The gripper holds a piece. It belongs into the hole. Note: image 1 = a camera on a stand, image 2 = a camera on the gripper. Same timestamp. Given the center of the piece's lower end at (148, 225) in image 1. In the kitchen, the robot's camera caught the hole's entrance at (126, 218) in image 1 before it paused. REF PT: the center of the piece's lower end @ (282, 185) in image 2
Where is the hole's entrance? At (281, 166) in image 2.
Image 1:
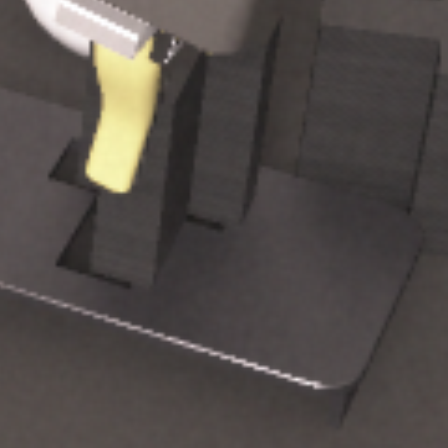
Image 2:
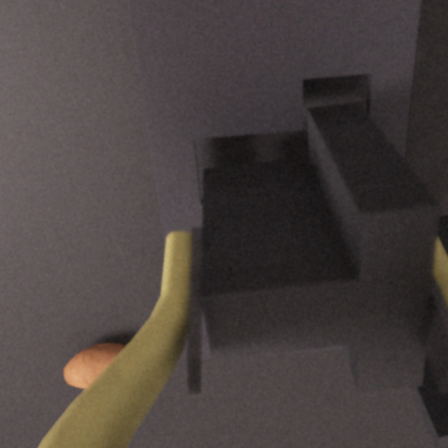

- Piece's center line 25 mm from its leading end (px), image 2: (295, 235)
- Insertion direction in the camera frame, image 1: [-0.04, 0.75, 0.66]
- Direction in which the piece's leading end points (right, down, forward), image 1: [-0.04, 0.75, 0.66]
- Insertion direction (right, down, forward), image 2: [-0.03, -0.52, 0.85]
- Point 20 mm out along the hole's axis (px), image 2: (292, 203)
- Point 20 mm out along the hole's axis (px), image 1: (133, 151)
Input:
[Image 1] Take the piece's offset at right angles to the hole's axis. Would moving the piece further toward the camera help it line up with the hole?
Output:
No
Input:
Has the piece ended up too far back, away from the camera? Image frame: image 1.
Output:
No
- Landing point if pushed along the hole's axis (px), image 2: (282, 185)
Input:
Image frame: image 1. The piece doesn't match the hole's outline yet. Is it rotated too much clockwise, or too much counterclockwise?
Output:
It's rotated too much counterclockwise.
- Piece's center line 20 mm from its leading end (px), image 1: (156, 157)
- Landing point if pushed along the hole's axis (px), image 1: (148, 225)
